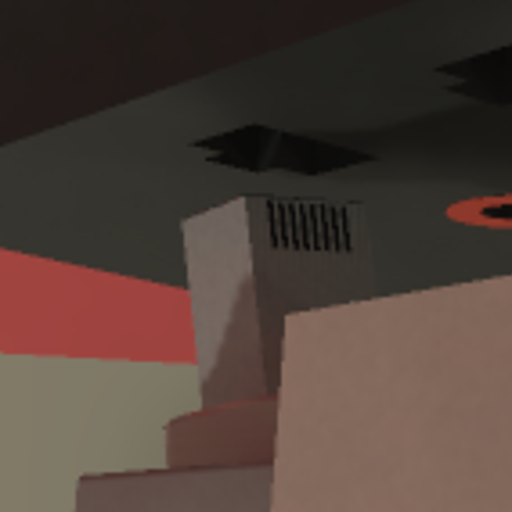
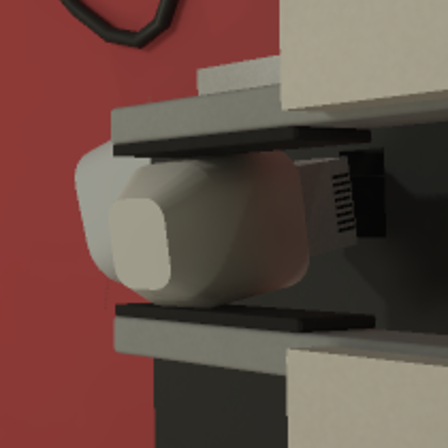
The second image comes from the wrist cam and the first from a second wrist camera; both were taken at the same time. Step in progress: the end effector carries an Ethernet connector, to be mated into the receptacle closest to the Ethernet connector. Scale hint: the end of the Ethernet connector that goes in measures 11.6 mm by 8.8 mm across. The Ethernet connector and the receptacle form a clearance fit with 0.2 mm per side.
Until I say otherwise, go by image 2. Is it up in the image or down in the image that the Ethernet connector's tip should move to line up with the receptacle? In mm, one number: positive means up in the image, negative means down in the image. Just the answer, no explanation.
+1.0
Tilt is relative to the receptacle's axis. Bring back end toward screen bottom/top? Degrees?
Toward screen top, 8°
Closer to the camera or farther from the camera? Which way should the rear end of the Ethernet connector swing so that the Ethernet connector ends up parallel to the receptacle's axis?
farther
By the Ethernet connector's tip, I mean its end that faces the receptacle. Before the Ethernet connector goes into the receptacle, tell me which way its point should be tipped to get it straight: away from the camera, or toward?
Toward
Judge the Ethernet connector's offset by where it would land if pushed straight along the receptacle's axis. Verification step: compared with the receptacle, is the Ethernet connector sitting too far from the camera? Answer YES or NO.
YES
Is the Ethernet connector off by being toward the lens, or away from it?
Away from the lens, 1.7 mm.
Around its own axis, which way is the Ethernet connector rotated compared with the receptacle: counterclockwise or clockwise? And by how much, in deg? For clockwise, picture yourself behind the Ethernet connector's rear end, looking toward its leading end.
0°
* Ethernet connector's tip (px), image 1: (273, 209)
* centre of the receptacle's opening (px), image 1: (284, 151)
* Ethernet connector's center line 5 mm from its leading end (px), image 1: (280, 275)
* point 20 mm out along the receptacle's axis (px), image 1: (263, 419)
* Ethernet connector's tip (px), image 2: (330, 201)
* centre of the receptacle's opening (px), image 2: (362, 193)
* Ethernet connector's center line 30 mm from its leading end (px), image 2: (178, 235)
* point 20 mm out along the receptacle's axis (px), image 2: (251, 192)
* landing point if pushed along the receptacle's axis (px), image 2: (351, 201)
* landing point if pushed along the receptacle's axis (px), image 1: (277, 158)
